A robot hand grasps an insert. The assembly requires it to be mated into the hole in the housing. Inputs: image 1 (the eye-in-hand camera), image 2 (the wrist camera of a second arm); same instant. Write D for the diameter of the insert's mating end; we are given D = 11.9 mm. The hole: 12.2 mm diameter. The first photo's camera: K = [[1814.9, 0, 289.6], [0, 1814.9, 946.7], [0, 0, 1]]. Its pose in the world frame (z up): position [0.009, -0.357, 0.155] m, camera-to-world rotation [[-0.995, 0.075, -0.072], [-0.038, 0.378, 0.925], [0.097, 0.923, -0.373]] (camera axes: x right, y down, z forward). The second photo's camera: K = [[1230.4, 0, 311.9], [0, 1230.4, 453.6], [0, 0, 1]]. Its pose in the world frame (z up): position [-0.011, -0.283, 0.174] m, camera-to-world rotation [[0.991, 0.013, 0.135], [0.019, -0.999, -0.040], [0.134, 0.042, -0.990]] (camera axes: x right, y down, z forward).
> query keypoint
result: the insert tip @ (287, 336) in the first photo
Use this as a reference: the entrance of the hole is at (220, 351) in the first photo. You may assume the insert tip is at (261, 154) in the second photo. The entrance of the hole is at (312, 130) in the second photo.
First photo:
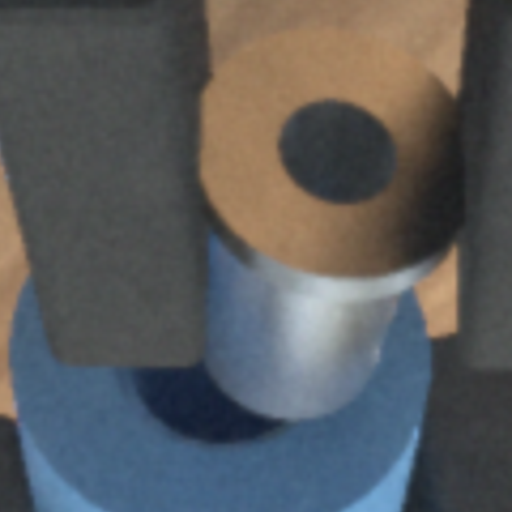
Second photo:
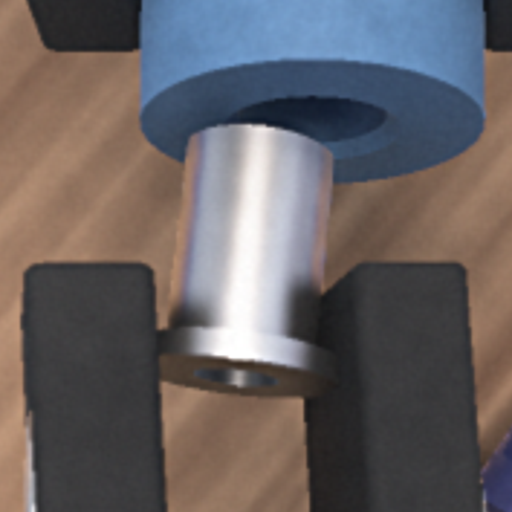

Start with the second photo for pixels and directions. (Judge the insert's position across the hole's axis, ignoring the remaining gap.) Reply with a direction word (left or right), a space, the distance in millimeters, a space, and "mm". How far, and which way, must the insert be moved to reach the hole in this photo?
right 4 mm
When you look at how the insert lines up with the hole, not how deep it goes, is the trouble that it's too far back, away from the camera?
No
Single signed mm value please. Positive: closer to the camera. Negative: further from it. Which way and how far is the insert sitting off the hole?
1
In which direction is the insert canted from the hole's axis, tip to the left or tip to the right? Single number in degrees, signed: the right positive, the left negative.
6
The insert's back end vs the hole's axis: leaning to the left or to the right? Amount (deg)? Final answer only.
Left, 6°
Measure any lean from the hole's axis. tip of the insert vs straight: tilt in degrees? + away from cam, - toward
+2°
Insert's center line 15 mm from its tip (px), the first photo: (327, 190)
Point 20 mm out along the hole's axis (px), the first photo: (225, 149)
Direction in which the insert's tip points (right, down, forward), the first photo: [-0.15, 0.24, 0.96]
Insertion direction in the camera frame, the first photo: [-0.05, 0.25, 0.97]
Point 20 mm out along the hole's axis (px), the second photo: (312, 372)
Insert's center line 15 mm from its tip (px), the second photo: (241, 336)
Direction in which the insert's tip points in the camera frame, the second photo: [0.10, -0.99, 0.13]
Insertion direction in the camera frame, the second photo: [0.00, -1.00, 0.10]
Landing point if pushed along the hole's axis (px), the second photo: (261, 124)
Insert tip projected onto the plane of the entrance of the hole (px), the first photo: (285, 358)
